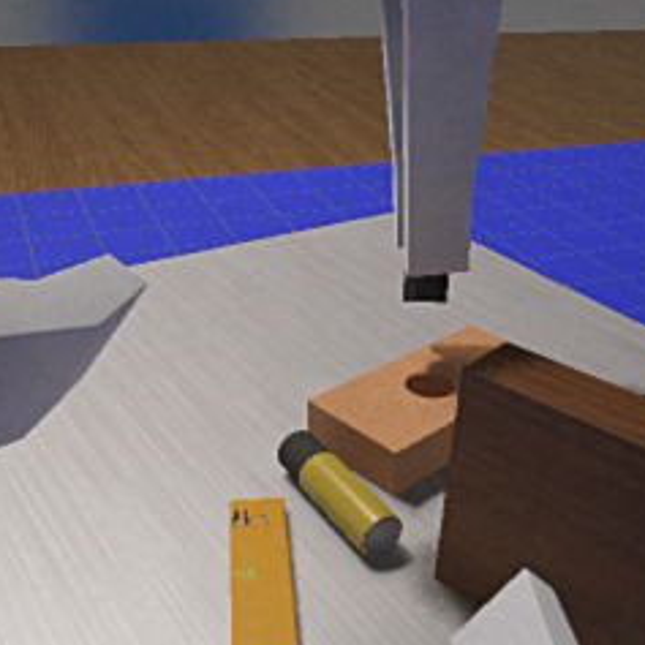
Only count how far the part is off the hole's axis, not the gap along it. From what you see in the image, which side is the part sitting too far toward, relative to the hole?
The left
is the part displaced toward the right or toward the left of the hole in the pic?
toward the left
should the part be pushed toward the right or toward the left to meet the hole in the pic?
toward the right
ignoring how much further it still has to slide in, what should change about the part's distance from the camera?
make it closer
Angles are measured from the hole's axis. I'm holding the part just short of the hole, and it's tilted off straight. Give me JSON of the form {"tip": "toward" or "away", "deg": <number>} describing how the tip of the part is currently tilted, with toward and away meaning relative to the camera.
{"tip": "toward", "deg": 24.6}
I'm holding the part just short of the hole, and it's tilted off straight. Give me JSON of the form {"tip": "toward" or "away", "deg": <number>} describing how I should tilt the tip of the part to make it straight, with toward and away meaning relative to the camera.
{"tip": "away", "deg": 24.6}
